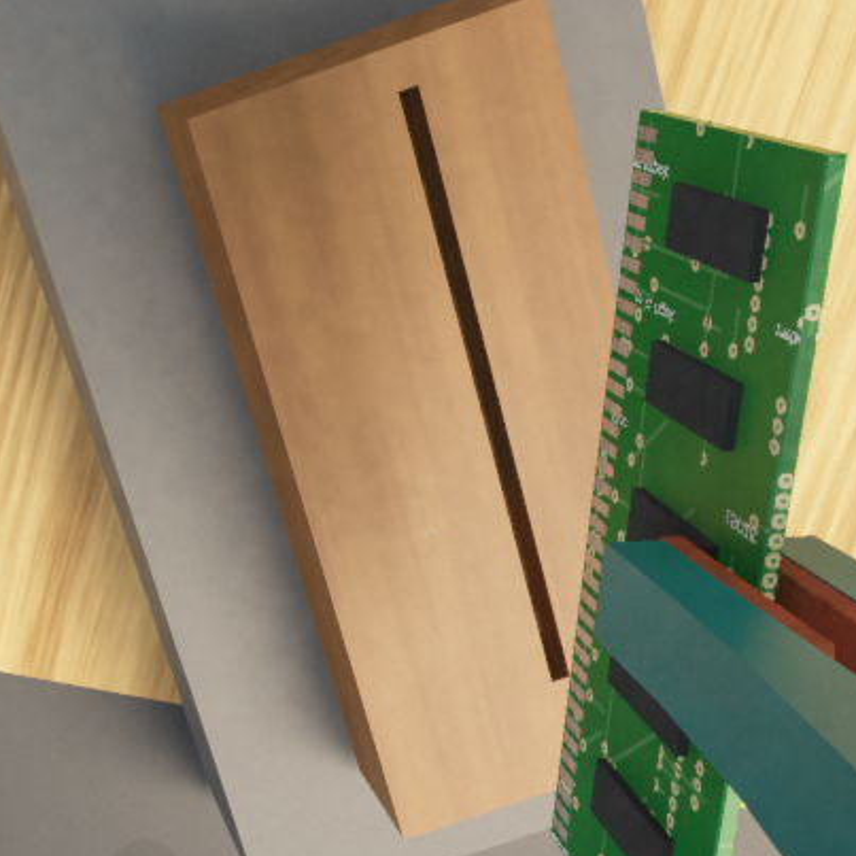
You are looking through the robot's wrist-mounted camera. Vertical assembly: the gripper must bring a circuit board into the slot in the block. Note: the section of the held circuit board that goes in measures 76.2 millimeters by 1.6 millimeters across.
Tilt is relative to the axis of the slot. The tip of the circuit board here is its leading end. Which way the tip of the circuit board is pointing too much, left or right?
It points too much to the right.
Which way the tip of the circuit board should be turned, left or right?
It should be turned to the left.
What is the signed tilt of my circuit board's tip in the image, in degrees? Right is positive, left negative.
3.1°
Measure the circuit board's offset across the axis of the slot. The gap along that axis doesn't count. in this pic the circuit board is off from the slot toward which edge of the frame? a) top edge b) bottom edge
b
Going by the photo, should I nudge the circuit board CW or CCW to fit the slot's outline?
Nudge it 18.7° CCW.
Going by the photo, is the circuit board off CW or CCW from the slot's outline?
It's off 18.7° CW.
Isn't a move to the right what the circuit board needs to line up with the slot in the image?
Yes
